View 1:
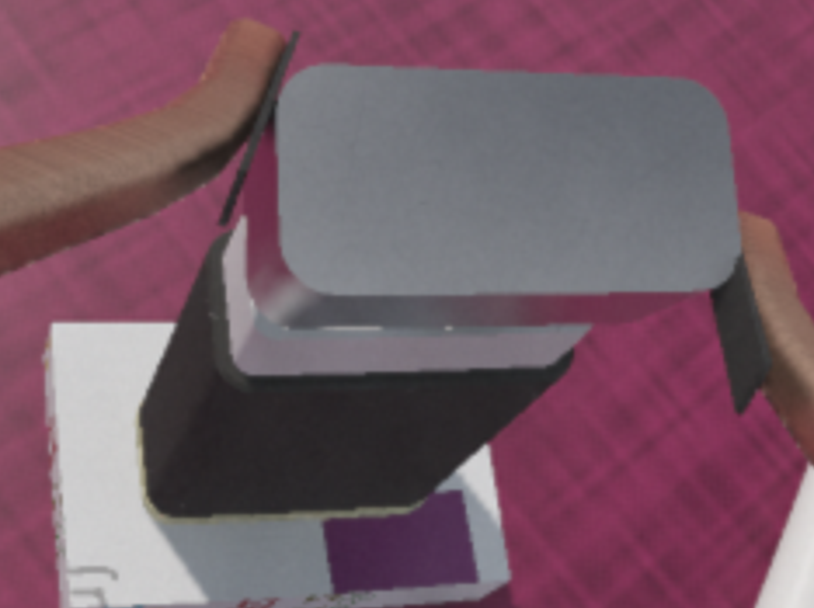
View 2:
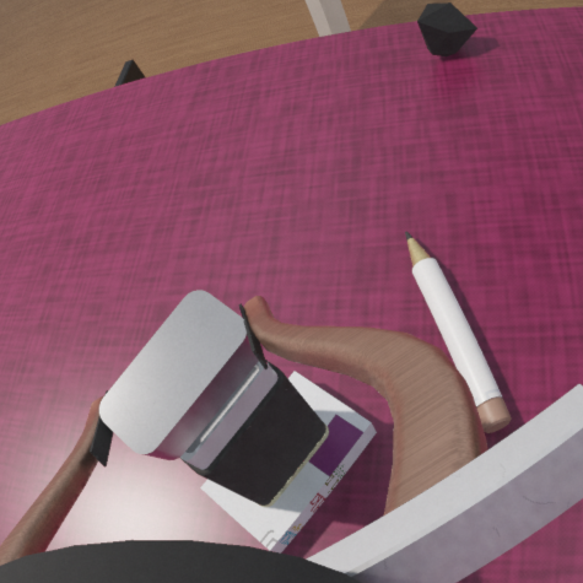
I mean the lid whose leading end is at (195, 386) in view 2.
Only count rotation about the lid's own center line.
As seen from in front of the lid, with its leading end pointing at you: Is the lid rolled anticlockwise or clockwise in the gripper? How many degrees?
Clockwise, 21°

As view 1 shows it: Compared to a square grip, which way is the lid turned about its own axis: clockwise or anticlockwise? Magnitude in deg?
Anticlockwise, 21°
